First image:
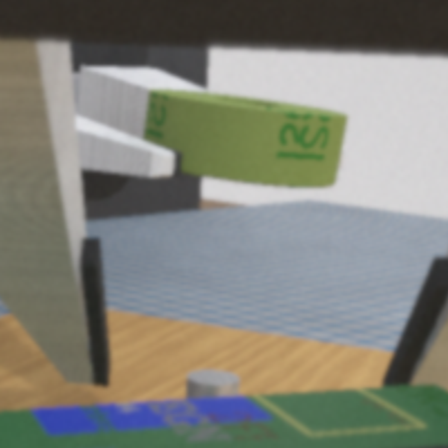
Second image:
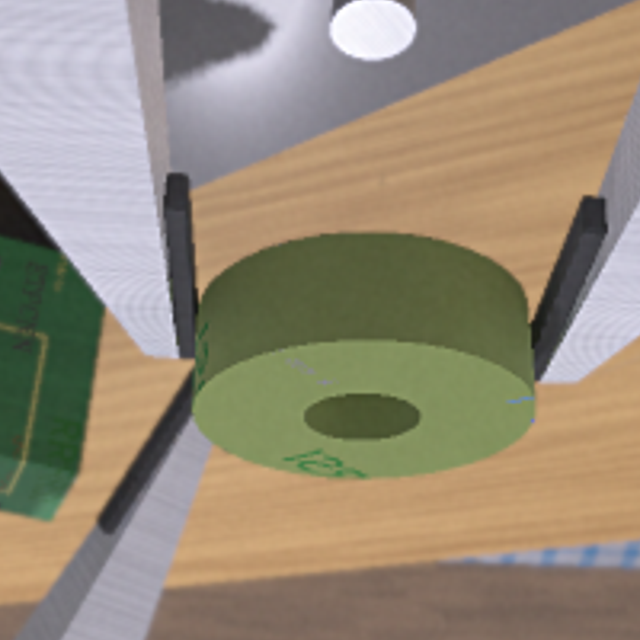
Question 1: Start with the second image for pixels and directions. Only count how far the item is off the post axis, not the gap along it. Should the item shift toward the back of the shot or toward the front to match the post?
Toward the front
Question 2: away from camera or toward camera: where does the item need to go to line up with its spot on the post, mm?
toward camera, 3.0 mm
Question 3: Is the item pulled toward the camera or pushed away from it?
pushed
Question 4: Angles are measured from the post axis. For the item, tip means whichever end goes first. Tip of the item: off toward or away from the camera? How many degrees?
Toward, 5°
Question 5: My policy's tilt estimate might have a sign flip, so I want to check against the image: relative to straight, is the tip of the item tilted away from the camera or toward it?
The tip is tilted toward the camera.
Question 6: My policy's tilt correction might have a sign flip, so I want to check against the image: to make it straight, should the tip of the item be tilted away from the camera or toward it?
The tip should be tilted away from the camera.
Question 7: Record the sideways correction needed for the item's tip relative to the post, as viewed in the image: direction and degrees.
Right, 2°
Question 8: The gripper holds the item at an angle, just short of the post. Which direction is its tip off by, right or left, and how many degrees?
Left, 2 degrees
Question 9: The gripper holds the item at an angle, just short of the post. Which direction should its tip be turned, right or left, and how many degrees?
Right, 2 degrees
